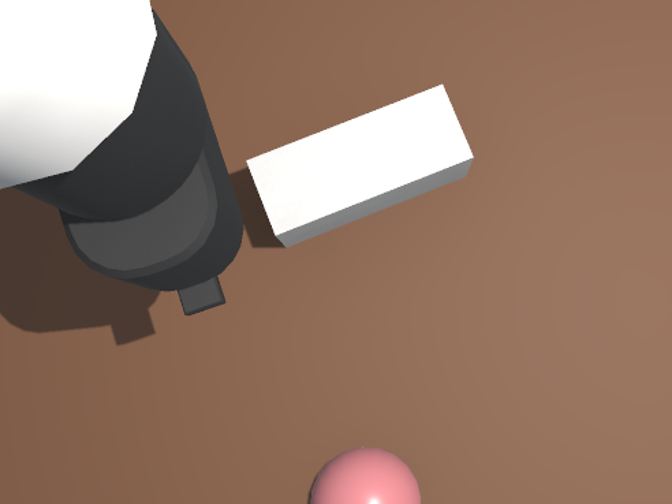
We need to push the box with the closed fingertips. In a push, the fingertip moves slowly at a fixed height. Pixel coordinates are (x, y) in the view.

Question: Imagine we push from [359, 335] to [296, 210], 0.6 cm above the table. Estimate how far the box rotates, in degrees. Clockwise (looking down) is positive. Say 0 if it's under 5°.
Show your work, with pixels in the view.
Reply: In the view, it goes mostly up.
The center of mass is at [361, 169]. Projected to the push's height, it's at [362, 175].
The push's line passes left of the center of mass.
Pushing up, left of the center of mass, turns it clockwise.
Answer: 23
